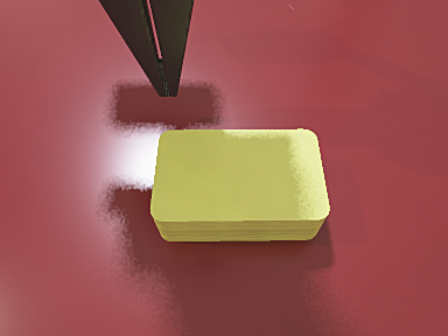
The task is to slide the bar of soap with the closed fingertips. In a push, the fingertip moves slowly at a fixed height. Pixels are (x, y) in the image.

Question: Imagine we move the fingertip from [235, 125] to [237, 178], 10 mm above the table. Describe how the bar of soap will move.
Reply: It slides along with almost no turn.
